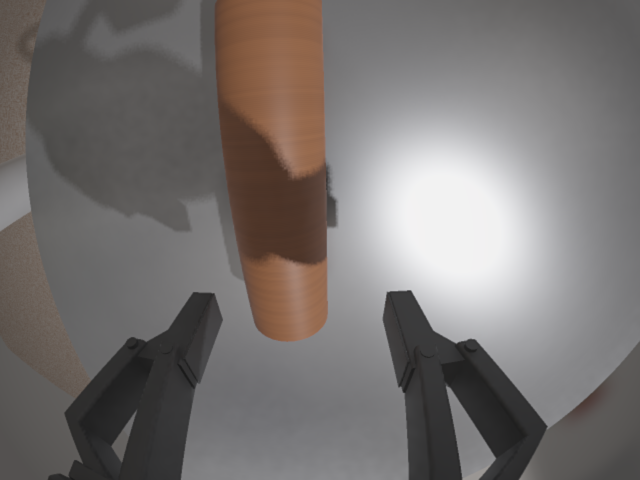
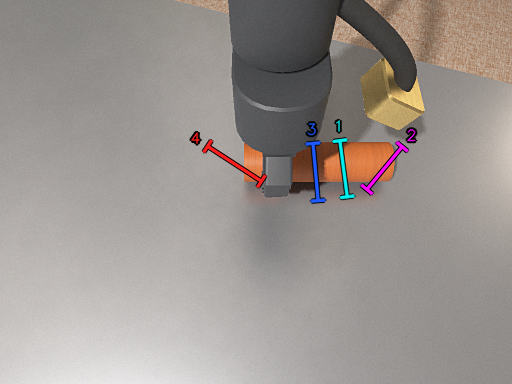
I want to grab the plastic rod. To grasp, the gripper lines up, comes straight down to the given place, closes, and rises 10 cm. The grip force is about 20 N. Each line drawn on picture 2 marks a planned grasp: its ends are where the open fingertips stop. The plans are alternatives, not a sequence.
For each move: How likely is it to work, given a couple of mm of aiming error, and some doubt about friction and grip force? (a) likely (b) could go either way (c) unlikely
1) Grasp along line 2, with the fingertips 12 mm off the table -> c
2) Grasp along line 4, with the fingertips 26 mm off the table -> c
